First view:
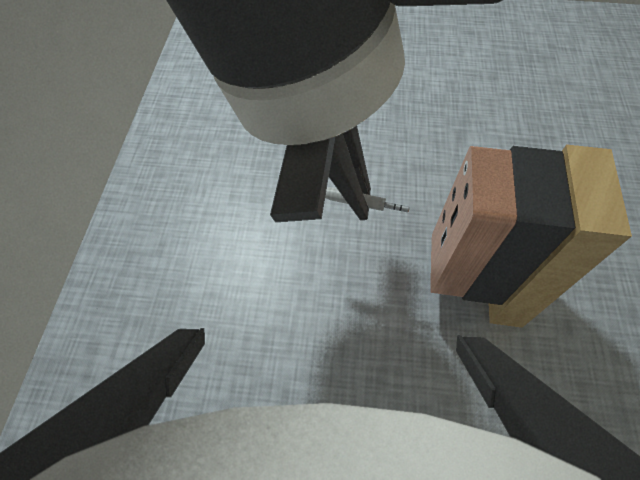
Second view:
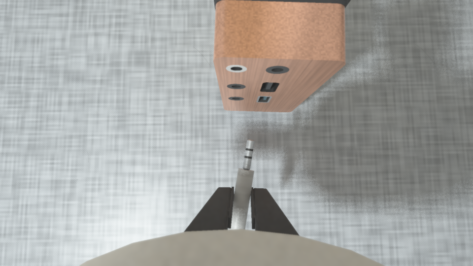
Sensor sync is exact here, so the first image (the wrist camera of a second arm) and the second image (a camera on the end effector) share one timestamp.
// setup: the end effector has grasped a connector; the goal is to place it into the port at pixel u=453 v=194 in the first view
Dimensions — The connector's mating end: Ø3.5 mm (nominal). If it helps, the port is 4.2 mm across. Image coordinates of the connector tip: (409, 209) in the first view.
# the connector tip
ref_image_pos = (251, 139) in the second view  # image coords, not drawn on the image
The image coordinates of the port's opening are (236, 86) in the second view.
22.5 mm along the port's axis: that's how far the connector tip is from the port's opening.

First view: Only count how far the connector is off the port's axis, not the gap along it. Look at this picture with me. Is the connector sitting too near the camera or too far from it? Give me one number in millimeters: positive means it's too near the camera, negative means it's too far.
-3 mm
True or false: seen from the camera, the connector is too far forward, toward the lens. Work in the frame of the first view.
False
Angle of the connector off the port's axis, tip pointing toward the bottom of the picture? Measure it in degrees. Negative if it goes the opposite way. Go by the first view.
4.5
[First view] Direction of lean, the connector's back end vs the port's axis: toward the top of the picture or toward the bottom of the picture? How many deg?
Up, 4.5 deg
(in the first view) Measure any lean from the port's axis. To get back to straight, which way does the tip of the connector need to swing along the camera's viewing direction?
Away from the camera
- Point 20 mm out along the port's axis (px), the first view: (417, 189)
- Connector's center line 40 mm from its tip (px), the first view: (339, 195)
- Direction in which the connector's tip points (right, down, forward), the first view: [0.96, 0.21, -0.17]
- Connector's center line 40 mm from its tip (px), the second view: (237, 226)
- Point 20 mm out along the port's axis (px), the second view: (234, 131)
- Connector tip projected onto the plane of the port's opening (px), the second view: (252, 92)
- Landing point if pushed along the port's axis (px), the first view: (449, 214)
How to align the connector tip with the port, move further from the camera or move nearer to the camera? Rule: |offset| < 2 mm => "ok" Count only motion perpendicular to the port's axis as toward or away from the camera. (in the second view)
Nearer
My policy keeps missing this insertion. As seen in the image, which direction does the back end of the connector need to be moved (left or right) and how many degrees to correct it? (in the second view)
Right, 7.5 degrees
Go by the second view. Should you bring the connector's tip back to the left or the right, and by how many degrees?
The left, 7.5°
